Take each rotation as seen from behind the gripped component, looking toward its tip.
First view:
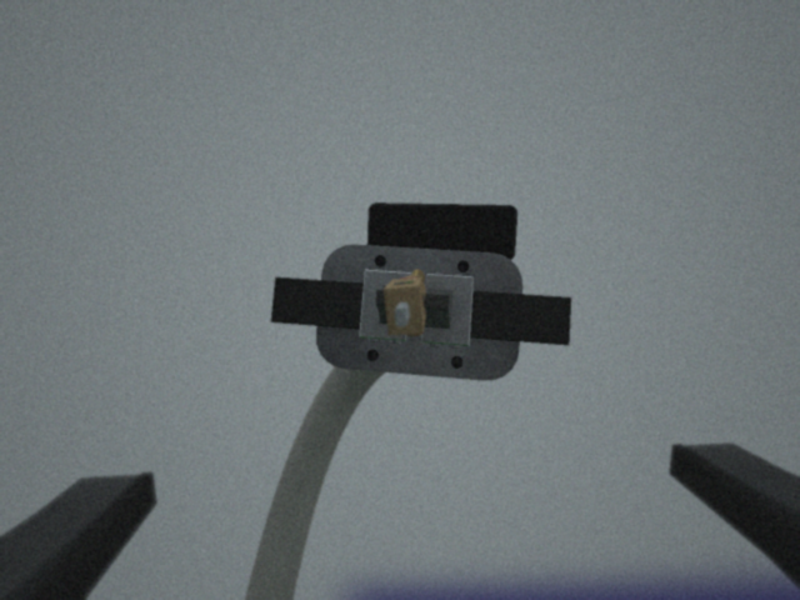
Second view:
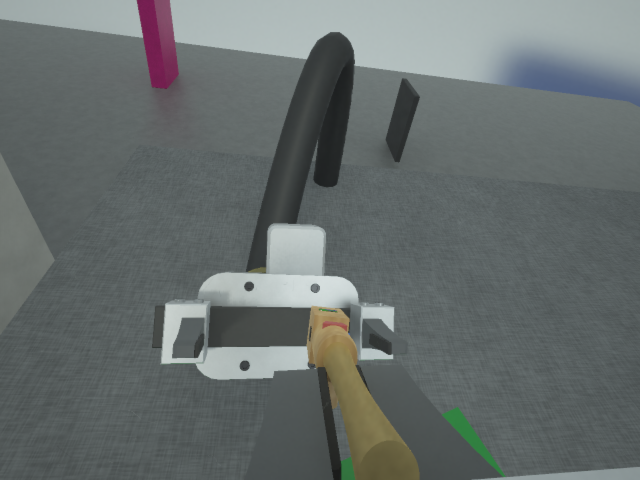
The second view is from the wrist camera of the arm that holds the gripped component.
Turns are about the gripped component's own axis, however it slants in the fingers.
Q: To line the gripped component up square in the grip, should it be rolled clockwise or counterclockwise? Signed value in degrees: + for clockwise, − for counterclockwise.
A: -9
